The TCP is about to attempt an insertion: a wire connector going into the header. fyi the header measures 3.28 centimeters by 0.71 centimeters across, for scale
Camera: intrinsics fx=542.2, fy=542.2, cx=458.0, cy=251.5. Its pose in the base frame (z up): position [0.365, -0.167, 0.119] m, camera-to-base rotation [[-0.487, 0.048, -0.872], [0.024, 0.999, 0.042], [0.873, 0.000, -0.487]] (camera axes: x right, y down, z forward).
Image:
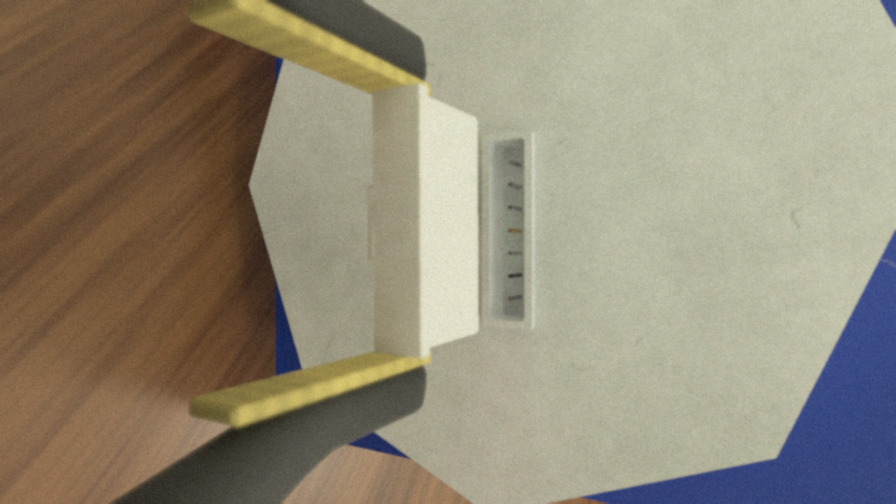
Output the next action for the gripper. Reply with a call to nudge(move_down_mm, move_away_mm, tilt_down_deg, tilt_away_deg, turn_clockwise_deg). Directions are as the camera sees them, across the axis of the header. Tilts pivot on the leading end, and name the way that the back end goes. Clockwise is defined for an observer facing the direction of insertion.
nudge(0.0, 0.1, -1, 0, 0)
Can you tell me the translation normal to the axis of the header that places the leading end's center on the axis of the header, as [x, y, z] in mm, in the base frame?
[0.0, 0.0, -0.1]
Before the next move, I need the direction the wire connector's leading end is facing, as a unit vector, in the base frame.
[-1.00, 0.04, 0.00]
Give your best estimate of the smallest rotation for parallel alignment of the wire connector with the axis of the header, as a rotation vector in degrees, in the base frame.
[0, 0, -1]
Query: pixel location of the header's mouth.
(506, 230)
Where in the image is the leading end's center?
(459, 225)
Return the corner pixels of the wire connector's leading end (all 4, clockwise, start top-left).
(439, 122), (478, 116), (479, 333), (440, 330)
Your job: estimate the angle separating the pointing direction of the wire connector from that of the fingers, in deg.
1°
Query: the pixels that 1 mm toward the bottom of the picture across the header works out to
5.5
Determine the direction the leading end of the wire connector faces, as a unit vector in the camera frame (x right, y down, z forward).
[0.49, -0.01, 0.87]
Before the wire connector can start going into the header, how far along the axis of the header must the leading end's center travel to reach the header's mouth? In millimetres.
18 mm
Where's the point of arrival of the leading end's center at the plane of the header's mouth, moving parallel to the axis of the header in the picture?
(506, 230)
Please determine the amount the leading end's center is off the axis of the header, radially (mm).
0 mm
